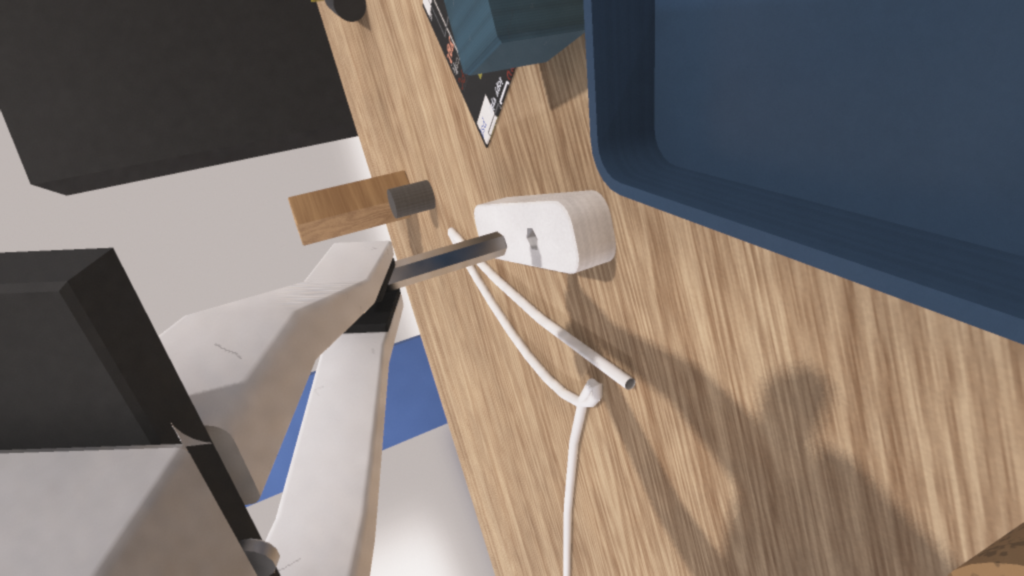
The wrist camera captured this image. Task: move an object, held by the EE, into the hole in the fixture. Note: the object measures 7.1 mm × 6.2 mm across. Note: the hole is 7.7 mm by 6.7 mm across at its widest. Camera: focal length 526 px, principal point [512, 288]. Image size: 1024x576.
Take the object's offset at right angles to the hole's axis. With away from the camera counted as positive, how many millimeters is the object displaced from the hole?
-2.4 mm
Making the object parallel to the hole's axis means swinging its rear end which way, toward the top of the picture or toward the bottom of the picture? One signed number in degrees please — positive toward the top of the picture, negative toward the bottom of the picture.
0
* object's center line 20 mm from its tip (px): [437, 262]
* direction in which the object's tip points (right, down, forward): [0.87, -0.30, 0.40]
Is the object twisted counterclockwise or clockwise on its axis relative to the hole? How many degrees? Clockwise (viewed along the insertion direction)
21 deg clockwise
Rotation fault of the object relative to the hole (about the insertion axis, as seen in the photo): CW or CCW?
CW
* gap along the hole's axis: 10.3 mm
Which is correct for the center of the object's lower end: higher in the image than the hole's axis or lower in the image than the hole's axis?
higher
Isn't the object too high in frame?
Yes
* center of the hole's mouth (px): [532, 238]
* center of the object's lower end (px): [502, 242]
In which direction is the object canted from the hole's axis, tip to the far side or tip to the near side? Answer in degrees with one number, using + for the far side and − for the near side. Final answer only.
3
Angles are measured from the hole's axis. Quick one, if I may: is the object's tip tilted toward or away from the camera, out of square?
Away
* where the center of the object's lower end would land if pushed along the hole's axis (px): [533, 233]
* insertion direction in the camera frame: [0.89, -0.30, 0.34]
